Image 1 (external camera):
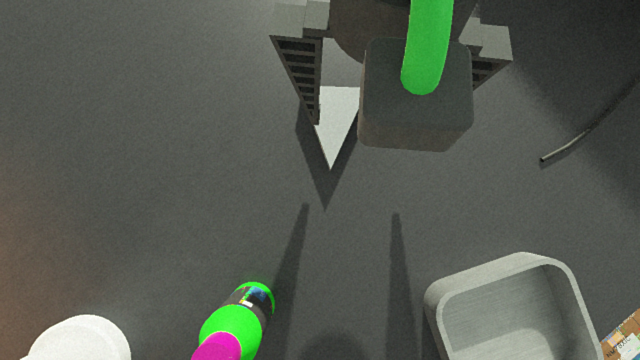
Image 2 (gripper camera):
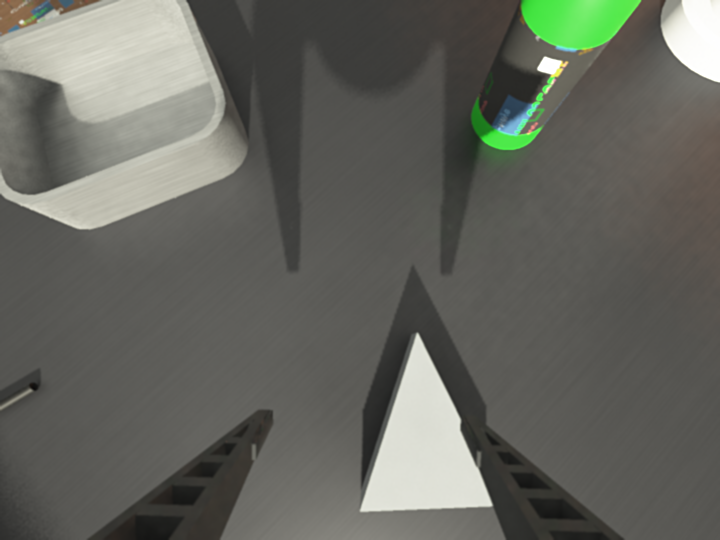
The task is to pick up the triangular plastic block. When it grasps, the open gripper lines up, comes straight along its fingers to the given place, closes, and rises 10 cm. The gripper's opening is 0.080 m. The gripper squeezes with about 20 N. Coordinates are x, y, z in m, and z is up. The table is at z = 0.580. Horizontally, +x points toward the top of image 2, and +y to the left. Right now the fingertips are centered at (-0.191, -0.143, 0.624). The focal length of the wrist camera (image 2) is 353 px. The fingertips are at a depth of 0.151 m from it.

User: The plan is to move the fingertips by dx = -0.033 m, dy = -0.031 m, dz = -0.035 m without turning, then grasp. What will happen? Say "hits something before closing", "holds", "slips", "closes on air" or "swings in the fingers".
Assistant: holds
